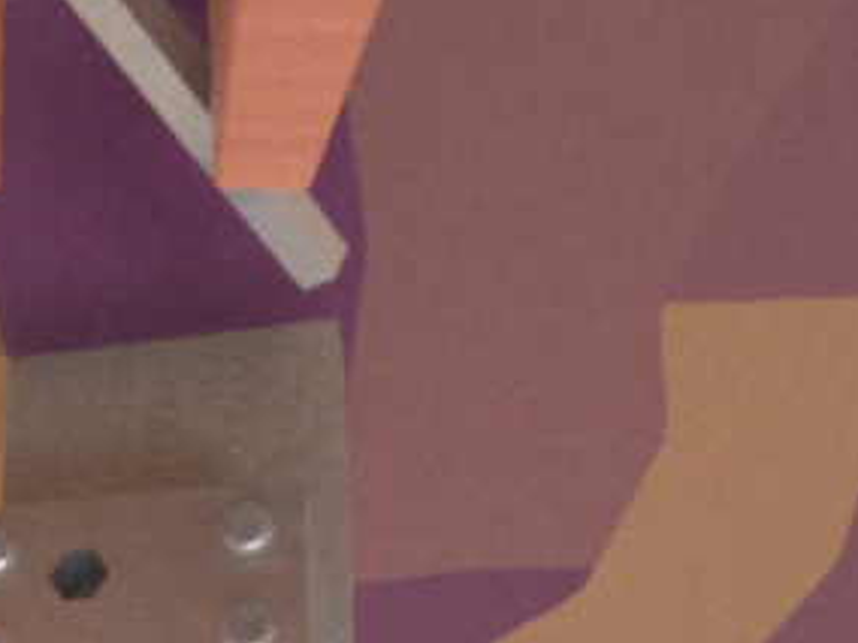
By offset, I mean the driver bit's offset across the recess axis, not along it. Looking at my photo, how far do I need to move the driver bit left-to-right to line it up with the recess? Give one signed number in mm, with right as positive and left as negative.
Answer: -30 mm
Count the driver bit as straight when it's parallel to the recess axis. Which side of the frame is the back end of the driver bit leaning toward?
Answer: Left
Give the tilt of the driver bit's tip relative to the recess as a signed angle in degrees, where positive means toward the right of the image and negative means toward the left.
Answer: +19°
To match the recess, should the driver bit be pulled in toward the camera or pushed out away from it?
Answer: Pulled in
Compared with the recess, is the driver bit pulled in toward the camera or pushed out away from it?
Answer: Pushed out
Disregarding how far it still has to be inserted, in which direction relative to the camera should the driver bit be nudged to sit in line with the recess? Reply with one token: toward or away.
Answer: toward
